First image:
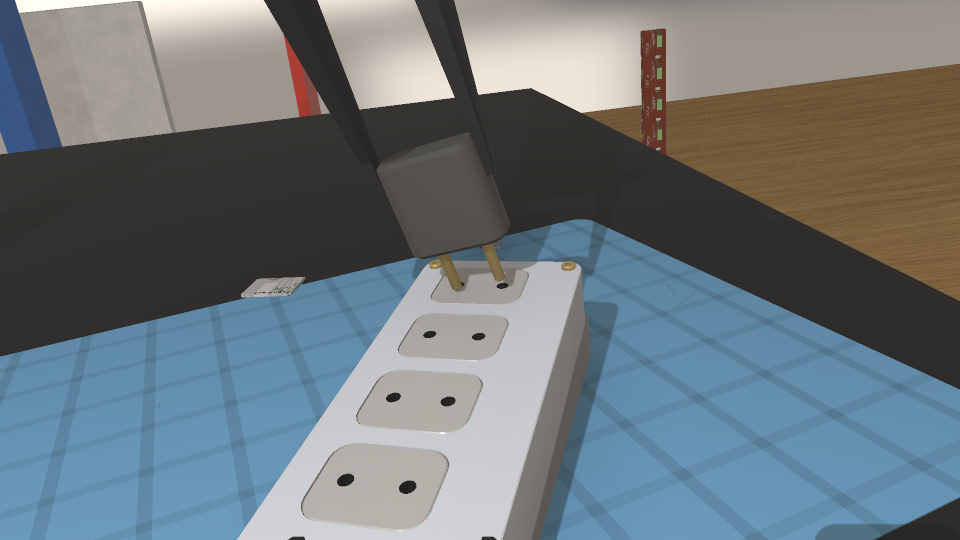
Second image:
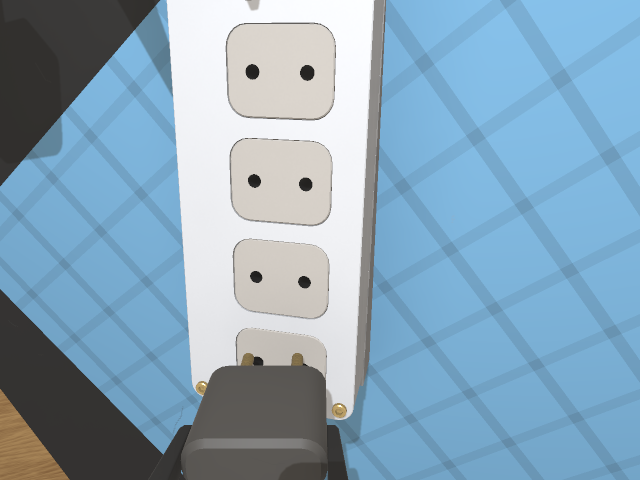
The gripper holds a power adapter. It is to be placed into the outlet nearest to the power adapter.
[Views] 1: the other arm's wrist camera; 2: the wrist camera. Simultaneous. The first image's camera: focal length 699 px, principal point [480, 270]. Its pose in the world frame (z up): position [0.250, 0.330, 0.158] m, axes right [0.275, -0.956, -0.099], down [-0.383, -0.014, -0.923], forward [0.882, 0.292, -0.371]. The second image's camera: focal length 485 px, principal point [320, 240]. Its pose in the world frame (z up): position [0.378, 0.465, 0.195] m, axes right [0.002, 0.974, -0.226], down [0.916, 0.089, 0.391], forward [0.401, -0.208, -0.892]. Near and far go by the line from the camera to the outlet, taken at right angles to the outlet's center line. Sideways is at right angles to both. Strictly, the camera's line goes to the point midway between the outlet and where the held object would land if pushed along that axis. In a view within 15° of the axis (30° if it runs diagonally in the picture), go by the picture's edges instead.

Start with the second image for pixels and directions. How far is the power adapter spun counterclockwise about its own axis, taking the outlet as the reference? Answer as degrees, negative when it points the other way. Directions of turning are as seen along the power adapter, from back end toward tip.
1
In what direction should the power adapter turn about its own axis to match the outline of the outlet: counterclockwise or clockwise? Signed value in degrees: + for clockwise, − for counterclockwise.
1
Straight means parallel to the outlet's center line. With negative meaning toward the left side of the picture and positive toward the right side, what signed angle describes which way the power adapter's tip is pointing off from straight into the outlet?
-12°
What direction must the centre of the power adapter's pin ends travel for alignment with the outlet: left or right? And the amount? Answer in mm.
Right, 4.1 mm
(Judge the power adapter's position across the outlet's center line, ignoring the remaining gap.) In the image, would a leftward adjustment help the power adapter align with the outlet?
No
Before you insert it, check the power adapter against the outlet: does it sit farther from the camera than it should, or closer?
Closer
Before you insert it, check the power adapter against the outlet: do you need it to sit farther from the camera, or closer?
Farther
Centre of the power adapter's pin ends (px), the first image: [478, 283]
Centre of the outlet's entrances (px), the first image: [480, 285]
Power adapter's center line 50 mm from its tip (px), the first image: [433, 170]
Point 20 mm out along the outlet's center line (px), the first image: [473, 241]
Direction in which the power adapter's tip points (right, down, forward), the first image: [0.34, 0.86, 0.39]
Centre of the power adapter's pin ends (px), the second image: [273, 357]
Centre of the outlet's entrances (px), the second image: [280, 365]
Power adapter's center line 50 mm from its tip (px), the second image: [257, 448]
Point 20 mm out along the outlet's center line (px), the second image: [263, 394]
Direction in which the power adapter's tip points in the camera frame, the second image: [0.00, -0.30, 0.95]
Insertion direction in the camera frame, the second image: [0.23, -0.29, 0.93]
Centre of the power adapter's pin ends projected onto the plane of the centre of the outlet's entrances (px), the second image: [276, 351]
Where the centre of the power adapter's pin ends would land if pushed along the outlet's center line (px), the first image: [480, 292]
